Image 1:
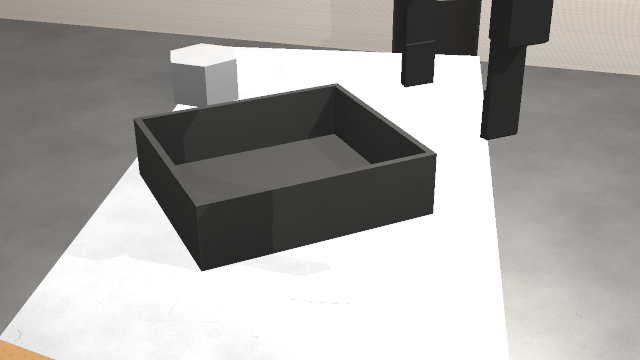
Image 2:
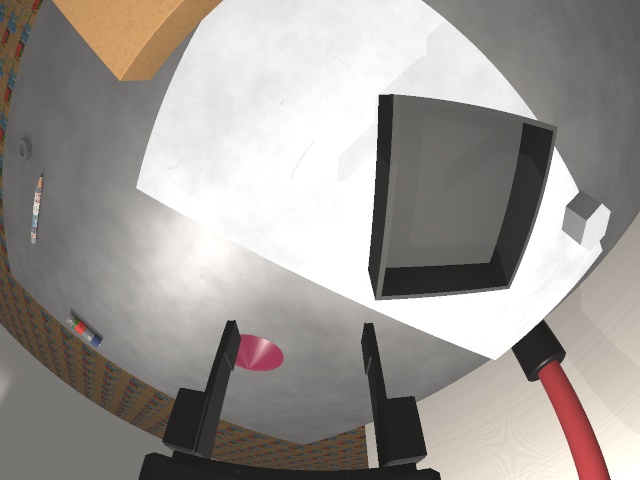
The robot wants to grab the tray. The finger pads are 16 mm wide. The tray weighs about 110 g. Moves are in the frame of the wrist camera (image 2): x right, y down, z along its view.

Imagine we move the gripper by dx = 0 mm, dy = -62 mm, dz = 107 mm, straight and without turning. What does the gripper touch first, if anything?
The table

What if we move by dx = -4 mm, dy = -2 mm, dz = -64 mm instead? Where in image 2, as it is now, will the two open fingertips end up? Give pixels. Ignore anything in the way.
(173, 382) and (381, 395)

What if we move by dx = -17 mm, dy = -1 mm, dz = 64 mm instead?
(242, 301) and (327, 303)

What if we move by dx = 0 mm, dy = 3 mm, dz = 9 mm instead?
(243, 329) and (359, 332)

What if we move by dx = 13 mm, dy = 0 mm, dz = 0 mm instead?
(261, 331) and (385, 331)

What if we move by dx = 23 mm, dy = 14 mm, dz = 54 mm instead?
(292, 325) and (381, 324)

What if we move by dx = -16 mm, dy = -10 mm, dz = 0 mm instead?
(209, 309) and (332, 314)

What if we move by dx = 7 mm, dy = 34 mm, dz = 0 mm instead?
(255, 384) and (371, 386)

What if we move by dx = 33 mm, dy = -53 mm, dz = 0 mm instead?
(298, 229) and (425, 231)
